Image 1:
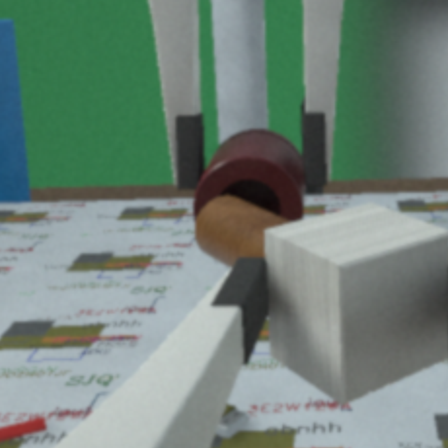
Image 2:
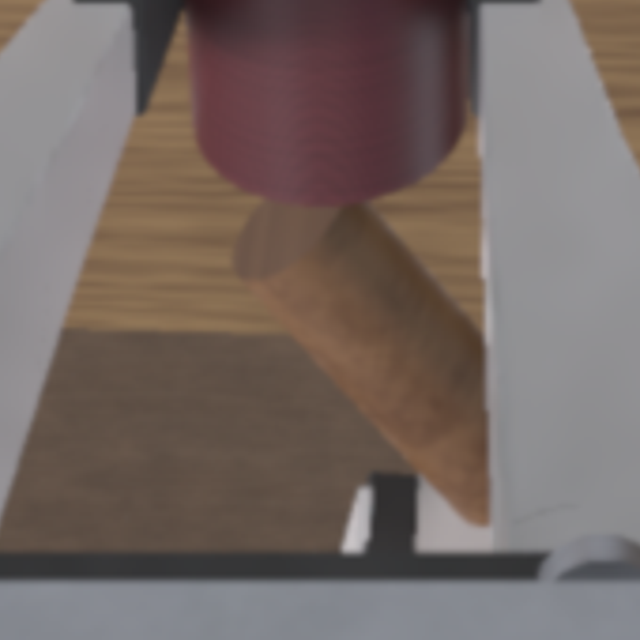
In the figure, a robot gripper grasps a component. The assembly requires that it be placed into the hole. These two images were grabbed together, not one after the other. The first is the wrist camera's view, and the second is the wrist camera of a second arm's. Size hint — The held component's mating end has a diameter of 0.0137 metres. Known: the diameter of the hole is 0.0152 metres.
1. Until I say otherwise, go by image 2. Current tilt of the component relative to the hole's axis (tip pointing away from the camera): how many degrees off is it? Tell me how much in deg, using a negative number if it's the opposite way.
+6

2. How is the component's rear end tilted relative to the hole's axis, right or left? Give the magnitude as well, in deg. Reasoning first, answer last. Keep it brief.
Tip at (288, 220)
30 mm back along its center line: (464, 416)
If it were straight, that would be at (299, 450)
The difference has a component of 164.7 px right
At about 9.71 px/mm, that's 164.7 / 9.71 = 17.0 mm
Its rear end leans asin(17.0 / 30) = 35° that way, so its tip points left
=> 35 deg right
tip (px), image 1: (223, 226)
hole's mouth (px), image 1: (248, 209)
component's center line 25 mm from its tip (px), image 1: (284, 257)
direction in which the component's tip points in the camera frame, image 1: [-0.64, -0.14, 0.76]
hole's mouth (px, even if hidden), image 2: (331, 113)
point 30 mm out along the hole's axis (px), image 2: (339, 356)
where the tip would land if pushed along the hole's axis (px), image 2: (283, 116)
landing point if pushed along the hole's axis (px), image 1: (229, 208)

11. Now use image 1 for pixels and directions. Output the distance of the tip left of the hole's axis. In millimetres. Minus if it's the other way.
+4.3

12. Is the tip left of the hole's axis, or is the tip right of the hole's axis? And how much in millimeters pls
4.3 mm left
